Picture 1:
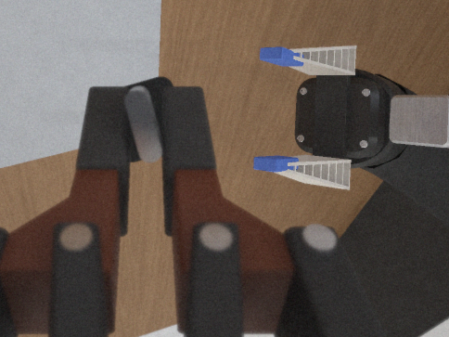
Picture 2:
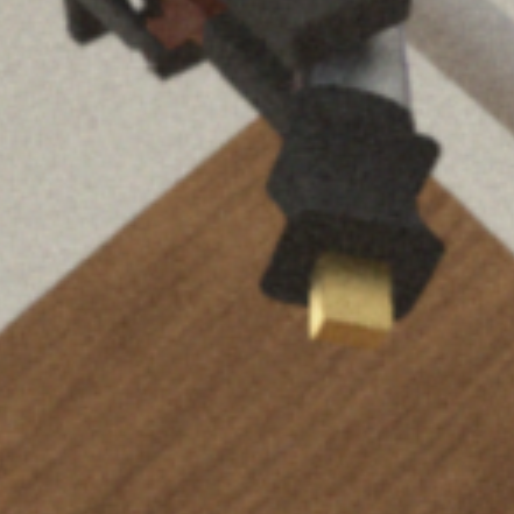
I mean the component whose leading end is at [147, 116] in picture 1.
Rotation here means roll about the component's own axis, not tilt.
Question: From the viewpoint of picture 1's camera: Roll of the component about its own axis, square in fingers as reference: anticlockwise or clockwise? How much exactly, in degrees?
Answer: Anticlockwise, 16 degrees

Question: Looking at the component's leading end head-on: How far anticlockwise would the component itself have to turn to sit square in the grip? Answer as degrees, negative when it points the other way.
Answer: 16

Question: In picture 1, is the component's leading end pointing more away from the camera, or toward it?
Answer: Away

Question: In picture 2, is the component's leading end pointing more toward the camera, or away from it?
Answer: Toward

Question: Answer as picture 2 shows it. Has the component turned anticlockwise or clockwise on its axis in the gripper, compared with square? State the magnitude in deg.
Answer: Clockwise, 16 degrees

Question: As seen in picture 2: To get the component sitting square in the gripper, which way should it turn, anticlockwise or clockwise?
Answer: Anticlockwise
